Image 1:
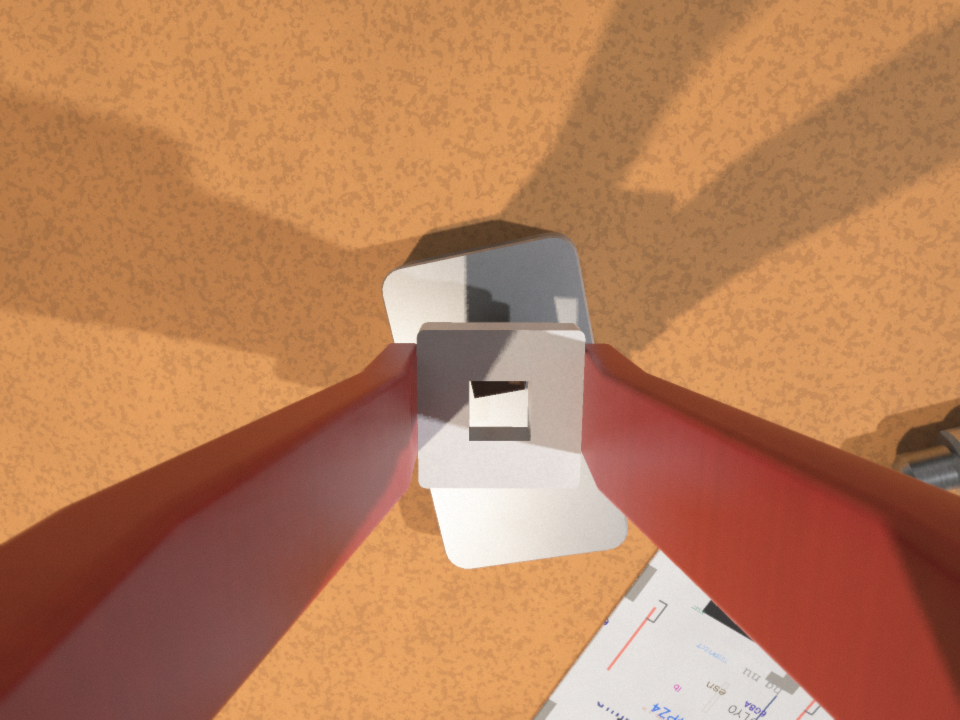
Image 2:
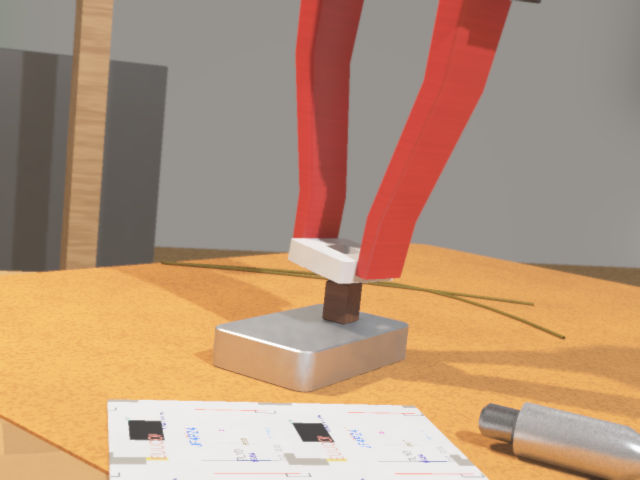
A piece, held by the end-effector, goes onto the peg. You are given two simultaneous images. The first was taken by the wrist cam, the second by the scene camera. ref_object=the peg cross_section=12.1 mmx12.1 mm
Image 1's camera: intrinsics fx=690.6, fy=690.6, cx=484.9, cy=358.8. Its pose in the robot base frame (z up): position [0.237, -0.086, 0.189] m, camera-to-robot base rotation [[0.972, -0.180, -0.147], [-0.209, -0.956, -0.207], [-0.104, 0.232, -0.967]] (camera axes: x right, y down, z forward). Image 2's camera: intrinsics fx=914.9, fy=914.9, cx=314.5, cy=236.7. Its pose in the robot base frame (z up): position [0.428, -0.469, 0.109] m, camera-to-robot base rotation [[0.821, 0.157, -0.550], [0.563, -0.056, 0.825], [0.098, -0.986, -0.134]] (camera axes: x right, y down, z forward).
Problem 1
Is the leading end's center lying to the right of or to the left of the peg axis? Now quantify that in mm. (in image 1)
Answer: right, 3.1 mm
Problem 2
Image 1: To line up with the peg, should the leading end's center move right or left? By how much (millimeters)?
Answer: left, 3.1 mm
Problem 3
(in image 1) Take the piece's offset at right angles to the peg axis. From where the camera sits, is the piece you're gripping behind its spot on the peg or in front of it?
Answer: Behind
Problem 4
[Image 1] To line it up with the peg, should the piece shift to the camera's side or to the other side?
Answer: the camera's side
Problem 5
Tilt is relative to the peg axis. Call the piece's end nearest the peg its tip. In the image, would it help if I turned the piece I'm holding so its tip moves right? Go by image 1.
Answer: Yes
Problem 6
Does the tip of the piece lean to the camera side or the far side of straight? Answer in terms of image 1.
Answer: It leans to the far side, by 3°.
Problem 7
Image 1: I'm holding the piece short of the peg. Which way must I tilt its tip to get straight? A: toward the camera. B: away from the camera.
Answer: A
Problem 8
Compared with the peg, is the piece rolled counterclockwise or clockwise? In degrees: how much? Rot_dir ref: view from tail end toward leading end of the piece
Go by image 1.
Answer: clockwise, 12°
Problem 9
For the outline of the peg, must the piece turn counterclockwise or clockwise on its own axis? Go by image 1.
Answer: counterclockwise
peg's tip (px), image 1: (493, 370)
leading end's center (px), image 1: (498, 398)
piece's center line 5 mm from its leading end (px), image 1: (499, 405)
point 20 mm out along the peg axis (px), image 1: (484, 394)
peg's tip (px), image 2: (344, 280)
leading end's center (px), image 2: (340, 270)
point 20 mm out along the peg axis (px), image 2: (349, 237)
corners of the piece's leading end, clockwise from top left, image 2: (286, 259), (341, 257), (394, 281), (339, 284)
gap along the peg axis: 5.4 mm
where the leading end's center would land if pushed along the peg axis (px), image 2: (338, 282)
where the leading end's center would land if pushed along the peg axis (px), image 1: (500, 392)
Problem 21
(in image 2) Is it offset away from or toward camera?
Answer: Toward
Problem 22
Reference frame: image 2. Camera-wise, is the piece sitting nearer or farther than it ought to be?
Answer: nearer
